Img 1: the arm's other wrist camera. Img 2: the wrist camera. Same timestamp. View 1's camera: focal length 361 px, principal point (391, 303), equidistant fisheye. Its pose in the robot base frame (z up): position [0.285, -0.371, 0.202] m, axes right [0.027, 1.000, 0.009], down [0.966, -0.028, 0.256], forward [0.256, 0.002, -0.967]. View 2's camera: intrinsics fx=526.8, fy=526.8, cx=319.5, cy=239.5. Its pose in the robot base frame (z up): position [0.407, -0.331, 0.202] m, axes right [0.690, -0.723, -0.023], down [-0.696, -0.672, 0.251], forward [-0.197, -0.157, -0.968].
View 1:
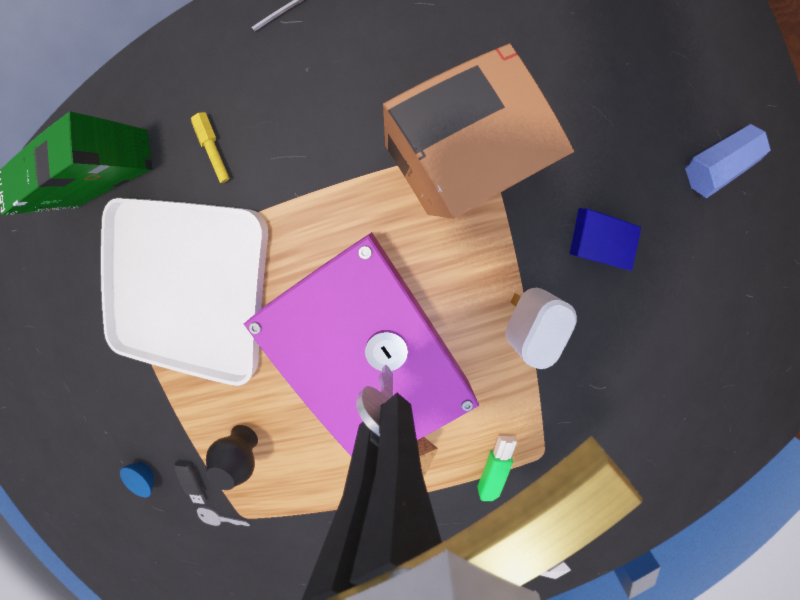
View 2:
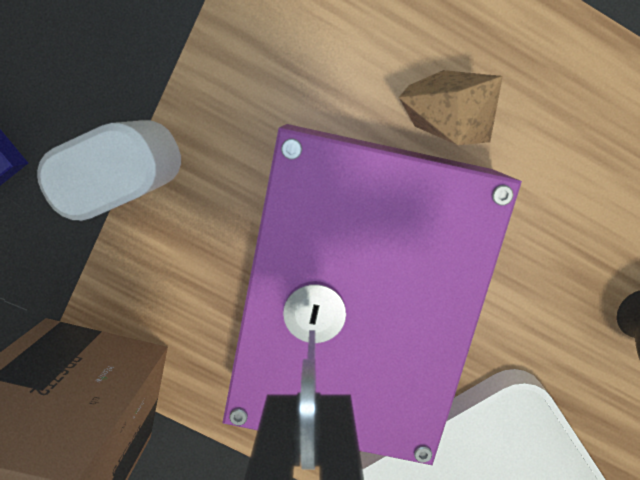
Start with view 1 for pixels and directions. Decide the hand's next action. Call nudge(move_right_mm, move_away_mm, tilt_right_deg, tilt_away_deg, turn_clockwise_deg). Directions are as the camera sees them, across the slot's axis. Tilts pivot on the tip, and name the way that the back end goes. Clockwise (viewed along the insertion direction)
nudge(0.0, 0.0, 1, 0, 12)
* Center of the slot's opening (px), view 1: (386, 352)
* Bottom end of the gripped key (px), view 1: (385, 367)
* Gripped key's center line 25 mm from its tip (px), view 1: (384, 394)
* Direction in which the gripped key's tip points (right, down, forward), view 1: [0.01, -0.26, 0.97]
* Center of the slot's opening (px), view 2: (314, 314)
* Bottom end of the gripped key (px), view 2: (312, 336)
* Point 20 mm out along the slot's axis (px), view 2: (312, 340)
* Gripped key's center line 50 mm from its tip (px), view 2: (307, 439)
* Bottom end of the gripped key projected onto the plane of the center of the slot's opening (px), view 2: (314, 314)
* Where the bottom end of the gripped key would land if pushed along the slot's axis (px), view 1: (386, 352)

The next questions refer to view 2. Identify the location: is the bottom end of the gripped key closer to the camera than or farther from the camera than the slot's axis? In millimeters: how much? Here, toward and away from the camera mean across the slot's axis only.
0.0 mm

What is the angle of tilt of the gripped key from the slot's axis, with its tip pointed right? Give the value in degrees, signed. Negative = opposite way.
-1
